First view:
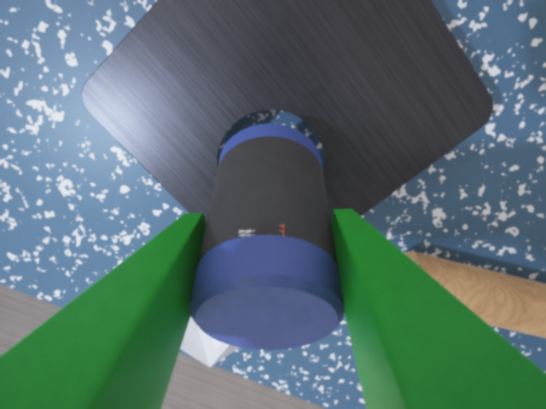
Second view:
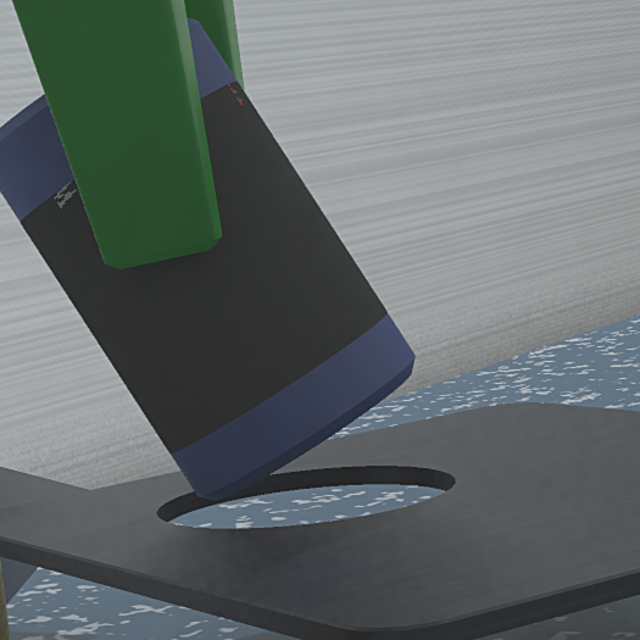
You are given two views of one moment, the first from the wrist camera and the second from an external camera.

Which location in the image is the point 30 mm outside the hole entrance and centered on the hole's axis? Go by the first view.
[267, 183]
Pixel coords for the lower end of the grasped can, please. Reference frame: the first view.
[270, 165]
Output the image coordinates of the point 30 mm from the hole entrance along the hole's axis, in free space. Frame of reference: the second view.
[284, 315]
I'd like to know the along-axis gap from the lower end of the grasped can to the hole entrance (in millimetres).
10 mm
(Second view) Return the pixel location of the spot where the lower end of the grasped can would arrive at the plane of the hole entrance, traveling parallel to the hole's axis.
[319, 494]
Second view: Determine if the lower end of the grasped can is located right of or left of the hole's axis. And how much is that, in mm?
Right, 2 mm
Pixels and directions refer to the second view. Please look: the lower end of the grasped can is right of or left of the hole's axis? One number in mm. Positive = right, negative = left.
2
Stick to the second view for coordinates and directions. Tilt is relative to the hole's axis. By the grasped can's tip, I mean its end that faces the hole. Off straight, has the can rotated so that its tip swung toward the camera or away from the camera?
Toward the camera
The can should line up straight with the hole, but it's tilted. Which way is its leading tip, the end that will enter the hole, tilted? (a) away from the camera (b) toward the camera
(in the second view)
b
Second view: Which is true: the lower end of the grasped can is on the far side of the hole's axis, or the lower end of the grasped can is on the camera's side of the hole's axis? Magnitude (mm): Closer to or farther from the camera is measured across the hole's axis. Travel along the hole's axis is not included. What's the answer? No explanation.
Camera's side, 1 mm
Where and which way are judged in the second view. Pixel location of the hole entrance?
[305, 495]
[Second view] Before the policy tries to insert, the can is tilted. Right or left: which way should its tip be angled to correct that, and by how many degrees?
Left, 26.2 degrees
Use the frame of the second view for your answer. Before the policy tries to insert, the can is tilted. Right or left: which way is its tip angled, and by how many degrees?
Right, 26.2 degrees
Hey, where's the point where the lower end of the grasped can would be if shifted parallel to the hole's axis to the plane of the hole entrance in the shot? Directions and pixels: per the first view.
[271, 160]
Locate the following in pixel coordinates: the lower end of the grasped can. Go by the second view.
[312, 435]
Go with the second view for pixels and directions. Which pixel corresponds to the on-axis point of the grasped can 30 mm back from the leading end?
[213, 282]
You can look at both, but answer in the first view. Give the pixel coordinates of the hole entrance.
[270, 165]
